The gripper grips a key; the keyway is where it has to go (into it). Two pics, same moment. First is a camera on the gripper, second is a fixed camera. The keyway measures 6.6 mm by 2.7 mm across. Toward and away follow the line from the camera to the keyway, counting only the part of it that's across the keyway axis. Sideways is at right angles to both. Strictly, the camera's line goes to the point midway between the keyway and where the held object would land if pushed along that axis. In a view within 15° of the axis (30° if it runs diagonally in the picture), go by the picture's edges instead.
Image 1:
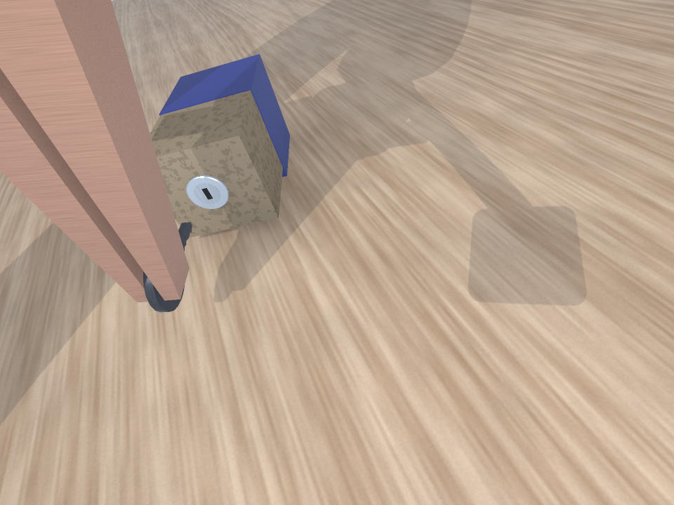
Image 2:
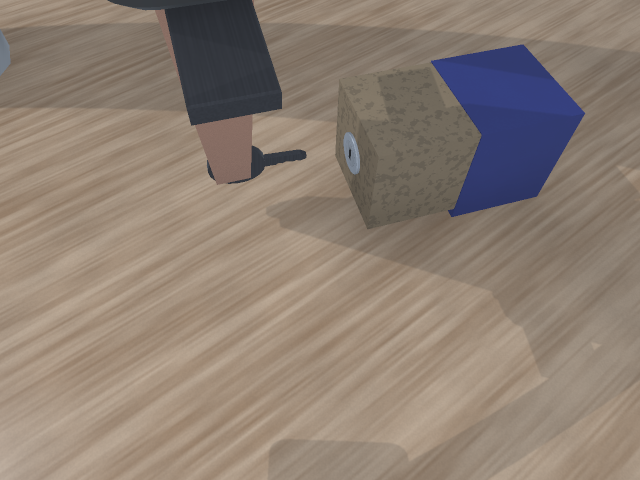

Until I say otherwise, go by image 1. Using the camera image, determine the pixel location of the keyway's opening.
[207, 193]
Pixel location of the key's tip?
[188, 223]
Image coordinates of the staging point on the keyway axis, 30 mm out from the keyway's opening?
[194, 237]
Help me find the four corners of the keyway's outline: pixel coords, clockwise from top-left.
[201, 189], [206, 187], [213, 198], [208, 199]
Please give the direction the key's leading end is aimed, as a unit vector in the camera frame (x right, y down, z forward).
[0.00, -0.70, 0.71]
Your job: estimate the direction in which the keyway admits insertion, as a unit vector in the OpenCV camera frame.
[-0.05, -0.72, 0.69]
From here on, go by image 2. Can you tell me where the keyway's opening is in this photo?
[349, 153]
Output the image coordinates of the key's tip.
[306, 154]
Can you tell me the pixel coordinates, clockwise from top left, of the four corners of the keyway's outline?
[349, 146], [351, 150], [350, 160], [348, 156]
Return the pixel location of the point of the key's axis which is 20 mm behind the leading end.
[262, 160]
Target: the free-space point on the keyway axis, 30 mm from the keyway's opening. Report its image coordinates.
[286, 166]
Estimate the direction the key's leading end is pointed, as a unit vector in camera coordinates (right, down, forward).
[0.97, -0.17, 0.19]
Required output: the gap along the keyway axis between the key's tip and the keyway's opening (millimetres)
20
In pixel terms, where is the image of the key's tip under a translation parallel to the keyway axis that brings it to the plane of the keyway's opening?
[346, 146]
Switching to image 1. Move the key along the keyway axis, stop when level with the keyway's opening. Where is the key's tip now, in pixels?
[197, 196]
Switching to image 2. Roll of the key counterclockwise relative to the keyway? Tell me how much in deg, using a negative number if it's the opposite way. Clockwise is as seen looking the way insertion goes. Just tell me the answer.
-11
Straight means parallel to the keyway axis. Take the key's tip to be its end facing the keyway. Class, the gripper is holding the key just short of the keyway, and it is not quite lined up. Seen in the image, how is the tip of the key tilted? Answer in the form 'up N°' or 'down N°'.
down 3°
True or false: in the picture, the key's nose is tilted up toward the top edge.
False
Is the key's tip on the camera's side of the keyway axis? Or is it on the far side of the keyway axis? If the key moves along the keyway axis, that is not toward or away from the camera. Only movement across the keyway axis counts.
Far side
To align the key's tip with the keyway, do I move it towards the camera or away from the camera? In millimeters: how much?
4 mm towards
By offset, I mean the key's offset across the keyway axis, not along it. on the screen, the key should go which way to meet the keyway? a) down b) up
a
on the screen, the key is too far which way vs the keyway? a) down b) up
b
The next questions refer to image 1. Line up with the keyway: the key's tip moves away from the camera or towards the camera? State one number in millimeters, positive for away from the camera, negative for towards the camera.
-3
